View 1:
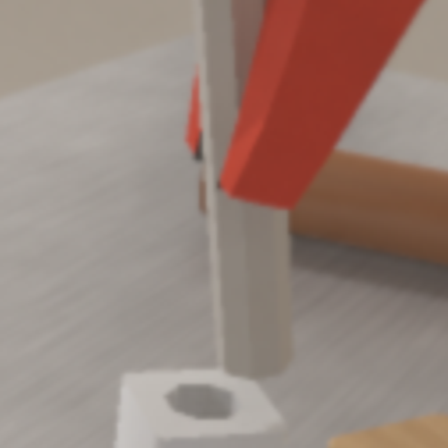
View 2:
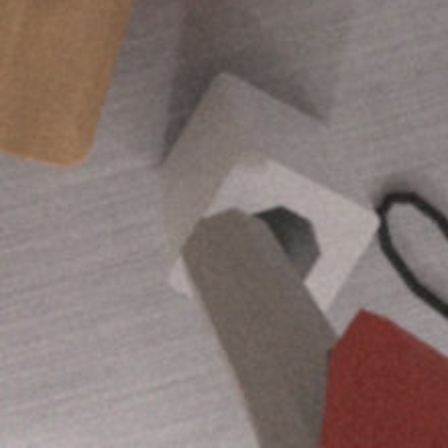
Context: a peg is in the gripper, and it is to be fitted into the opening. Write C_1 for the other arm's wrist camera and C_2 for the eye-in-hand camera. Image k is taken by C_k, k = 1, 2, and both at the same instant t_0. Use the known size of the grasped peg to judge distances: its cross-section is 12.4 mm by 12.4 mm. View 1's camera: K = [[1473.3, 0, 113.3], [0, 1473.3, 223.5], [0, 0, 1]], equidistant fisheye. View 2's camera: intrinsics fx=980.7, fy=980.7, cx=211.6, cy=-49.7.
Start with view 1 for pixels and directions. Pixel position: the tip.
(254, 360)
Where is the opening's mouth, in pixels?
(203, 401)
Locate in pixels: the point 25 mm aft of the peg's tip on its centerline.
(248, 232)
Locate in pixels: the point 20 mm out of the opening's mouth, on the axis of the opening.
(216, 297)
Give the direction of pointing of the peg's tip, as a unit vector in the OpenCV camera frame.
[0.09, 0.90, 0.43]
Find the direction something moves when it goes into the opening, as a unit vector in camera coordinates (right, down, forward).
[-0.08, 0.93, 0.36]
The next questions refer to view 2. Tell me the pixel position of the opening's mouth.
(274, 250)
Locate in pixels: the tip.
(226, 251)
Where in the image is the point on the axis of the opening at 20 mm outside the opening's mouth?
(298, 326)
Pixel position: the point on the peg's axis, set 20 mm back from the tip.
(273, 340)
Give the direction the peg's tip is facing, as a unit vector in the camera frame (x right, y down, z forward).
[-0.27, -0.24, 0.93]
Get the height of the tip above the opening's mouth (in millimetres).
7.4 mm
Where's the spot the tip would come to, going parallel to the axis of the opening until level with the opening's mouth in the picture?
(221, 227)
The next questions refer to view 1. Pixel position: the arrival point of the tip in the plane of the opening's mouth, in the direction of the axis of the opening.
(249, 397)
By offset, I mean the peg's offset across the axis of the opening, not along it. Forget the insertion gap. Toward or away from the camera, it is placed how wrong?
Too far away from the camera
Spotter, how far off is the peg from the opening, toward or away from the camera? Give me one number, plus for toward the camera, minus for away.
-3.8 mm
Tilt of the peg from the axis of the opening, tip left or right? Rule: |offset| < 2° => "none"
right
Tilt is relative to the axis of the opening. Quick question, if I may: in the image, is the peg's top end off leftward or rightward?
It is off 9° leftward.
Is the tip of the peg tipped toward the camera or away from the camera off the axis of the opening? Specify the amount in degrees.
away, 6°
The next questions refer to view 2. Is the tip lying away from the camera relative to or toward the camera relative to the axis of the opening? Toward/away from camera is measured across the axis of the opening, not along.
toward
